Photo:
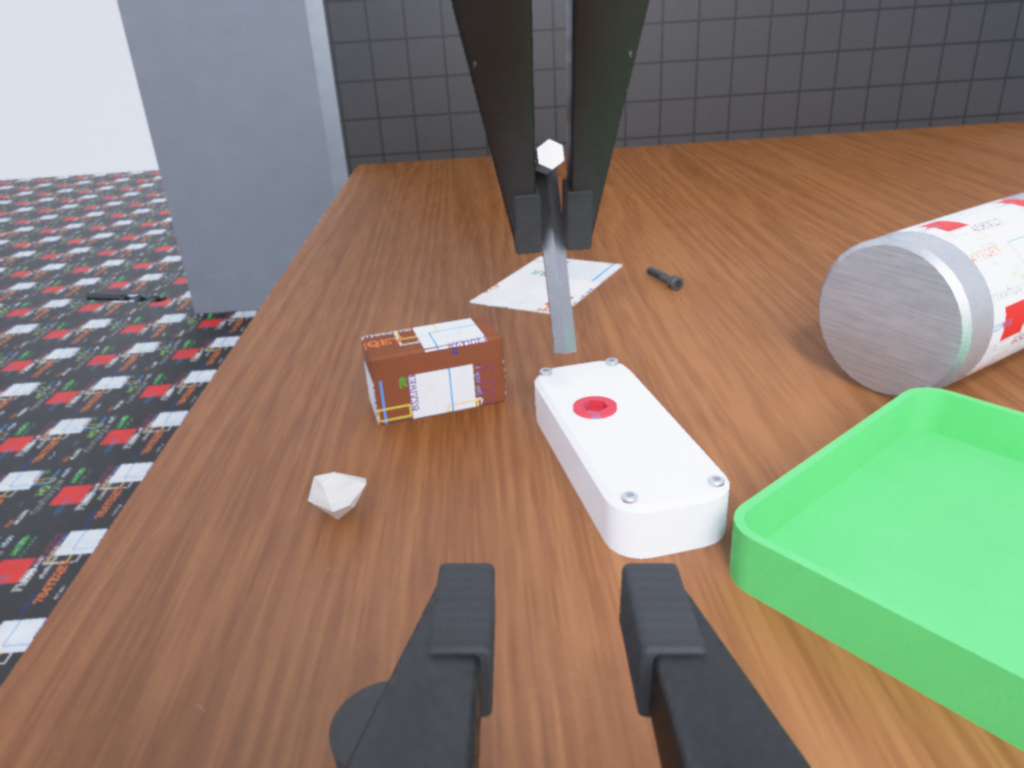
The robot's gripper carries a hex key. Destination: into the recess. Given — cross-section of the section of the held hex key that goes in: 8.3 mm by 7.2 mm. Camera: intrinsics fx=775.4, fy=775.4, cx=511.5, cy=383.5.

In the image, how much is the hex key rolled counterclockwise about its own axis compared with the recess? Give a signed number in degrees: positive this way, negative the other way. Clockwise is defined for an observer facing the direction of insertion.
-9
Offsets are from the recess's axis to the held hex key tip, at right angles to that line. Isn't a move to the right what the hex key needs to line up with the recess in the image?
Yes
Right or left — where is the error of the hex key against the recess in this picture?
Left
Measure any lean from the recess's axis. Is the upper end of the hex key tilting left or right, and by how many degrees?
Left, 5 degrees
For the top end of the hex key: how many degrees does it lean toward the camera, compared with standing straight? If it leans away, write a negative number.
-15°
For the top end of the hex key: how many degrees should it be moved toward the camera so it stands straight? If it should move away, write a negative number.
+15°
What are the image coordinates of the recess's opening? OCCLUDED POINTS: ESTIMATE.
(594, 405)
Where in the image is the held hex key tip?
(565, 352)
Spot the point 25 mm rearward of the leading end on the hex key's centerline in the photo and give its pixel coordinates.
(556, 276)
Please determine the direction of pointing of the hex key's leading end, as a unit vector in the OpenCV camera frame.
[0.12, 0.98, 0.18]
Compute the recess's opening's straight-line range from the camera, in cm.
26.6 cm
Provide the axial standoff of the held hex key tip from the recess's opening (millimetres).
20
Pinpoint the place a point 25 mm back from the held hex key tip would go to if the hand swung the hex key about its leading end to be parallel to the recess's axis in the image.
(563, 280)
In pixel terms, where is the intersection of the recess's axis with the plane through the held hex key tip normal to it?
(594, 352)
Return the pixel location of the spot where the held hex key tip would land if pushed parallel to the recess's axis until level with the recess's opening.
(566, 405)
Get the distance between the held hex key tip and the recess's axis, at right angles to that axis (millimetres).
10
